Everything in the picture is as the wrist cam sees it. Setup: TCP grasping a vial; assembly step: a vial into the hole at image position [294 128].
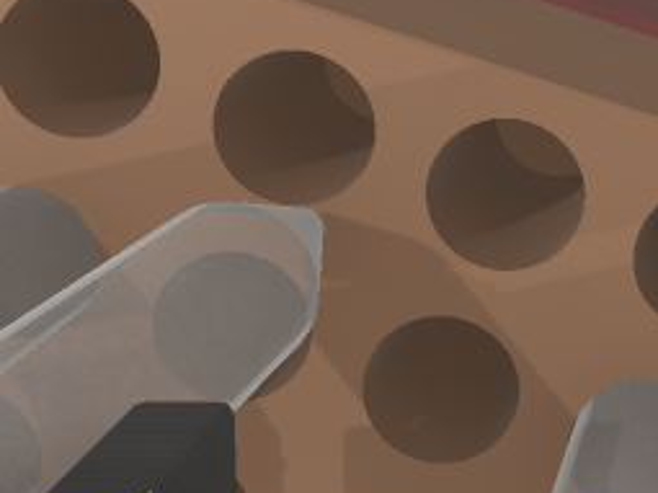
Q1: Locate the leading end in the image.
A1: [303, 227]

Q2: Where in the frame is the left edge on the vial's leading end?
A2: [284, 227]

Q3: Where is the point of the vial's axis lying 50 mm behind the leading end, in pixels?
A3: [54, 432]

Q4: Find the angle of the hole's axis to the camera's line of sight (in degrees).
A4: 27.5°

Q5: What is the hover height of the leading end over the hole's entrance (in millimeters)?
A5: 3.1 mm

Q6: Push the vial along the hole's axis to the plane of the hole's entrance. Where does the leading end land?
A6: [313, 218]

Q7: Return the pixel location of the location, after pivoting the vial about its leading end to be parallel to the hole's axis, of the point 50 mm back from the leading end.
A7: [81, 435]

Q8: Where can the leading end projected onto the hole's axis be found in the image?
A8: [284, 135]

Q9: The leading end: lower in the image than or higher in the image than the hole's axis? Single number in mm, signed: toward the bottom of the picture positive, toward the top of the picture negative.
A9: 12.7

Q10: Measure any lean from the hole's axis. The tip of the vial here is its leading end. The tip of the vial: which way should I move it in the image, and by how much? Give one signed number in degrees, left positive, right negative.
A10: 2.8°

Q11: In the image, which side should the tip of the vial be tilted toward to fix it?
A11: Left

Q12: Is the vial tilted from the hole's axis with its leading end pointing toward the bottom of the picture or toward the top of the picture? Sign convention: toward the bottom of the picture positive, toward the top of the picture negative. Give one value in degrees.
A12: 0.4
